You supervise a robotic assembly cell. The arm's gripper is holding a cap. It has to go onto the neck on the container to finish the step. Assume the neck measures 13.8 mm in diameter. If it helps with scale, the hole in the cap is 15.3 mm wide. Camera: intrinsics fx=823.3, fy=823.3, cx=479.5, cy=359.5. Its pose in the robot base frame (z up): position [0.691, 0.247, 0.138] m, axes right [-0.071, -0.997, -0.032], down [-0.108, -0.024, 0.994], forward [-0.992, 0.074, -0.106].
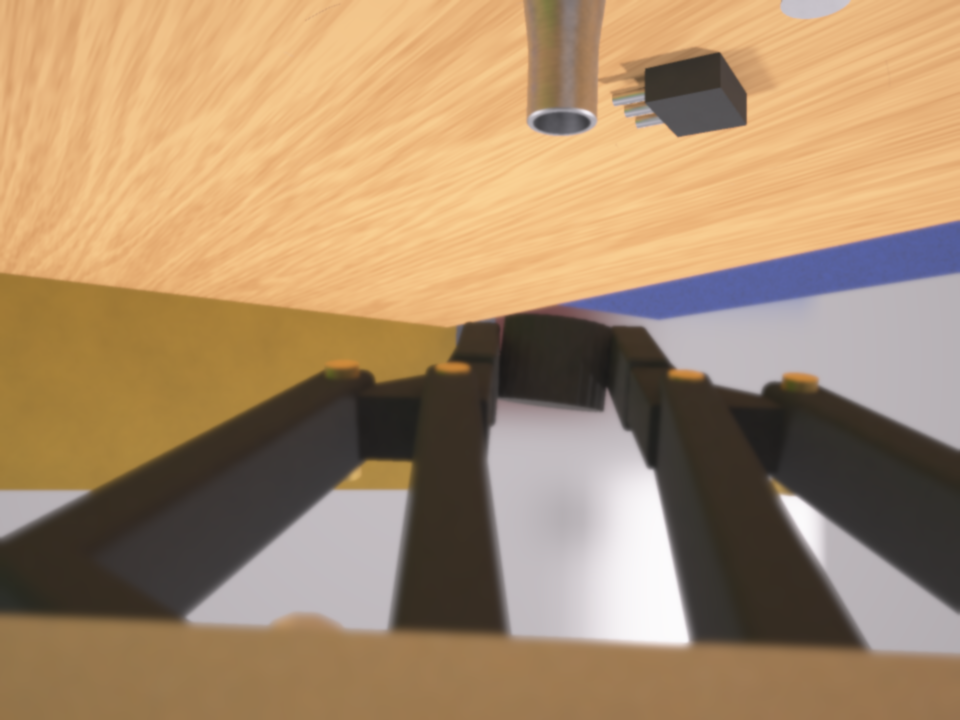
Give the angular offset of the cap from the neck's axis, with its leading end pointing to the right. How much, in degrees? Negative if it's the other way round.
6

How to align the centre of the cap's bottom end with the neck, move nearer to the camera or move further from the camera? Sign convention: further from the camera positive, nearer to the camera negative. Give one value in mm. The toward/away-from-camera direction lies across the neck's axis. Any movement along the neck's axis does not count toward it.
7.6

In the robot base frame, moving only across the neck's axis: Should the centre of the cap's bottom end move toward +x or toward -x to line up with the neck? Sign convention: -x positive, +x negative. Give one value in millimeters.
7.6

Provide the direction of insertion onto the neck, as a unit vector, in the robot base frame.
[0.00, 0.00, -1.00]

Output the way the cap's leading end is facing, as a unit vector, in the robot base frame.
[0.00, -0.10, -1.00]

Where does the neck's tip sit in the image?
(561,123)

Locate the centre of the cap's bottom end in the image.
(558,323)

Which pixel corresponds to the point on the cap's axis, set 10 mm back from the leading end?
(552,378)

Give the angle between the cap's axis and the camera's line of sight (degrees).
81°

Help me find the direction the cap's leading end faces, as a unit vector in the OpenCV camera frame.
[0.13, -0.99, 0.09]

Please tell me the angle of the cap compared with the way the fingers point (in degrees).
70°

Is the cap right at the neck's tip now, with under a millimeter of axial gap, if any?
no

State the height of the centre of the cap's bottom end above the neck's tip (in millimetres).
40.8 mm

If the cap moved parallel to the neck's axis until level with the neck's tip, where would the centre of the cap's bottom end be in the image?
(563,107)

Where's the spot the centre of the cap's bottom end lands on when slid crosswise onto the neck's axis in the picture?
(557,330)

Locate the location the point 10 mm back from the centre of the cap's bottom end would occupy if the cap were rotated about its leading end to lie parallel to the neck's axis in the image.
(557,378)
